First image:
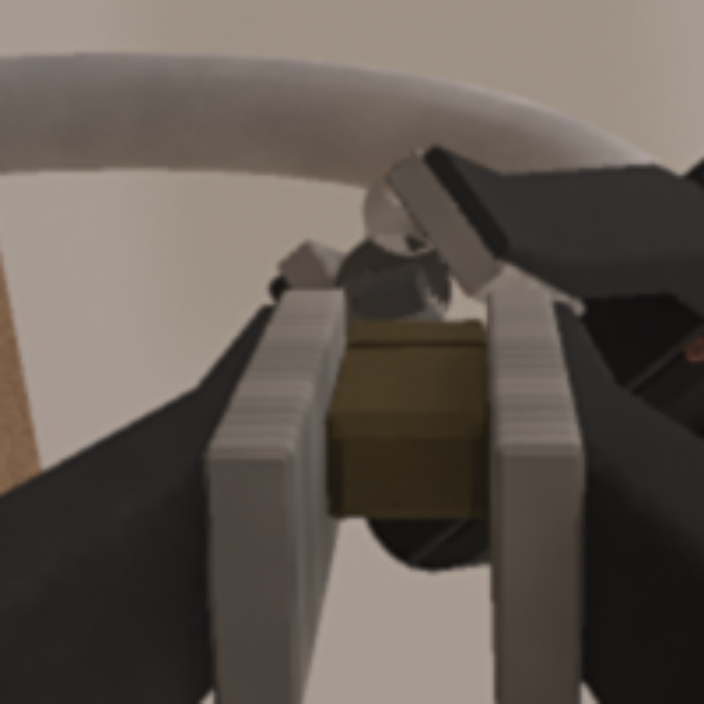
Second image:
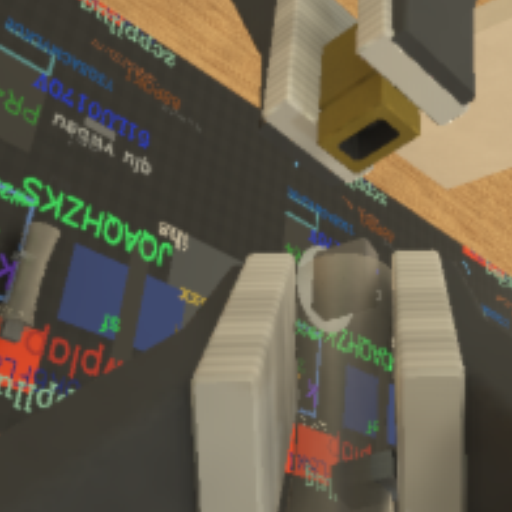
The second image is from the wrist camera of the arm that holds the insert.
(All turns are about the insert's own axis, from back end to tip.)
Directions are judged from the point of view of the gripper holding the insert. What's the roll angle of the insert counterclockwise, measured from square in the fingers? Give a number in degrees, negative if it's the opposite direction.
23
